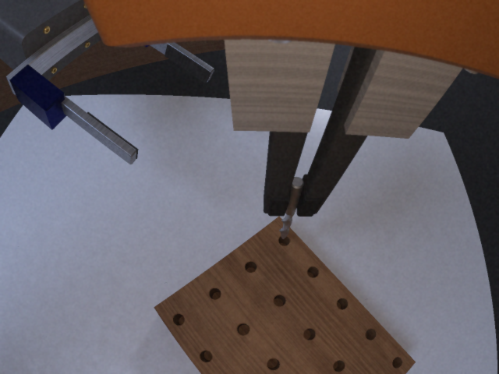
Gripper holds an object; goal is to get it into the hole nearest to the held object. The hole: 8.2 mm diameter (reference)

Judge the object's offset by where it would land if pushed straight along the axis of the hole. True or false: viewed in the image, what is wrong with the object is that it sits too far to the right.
False
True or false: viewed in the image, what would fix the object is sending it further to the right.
True
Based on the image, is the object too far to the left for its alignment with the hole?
Yes
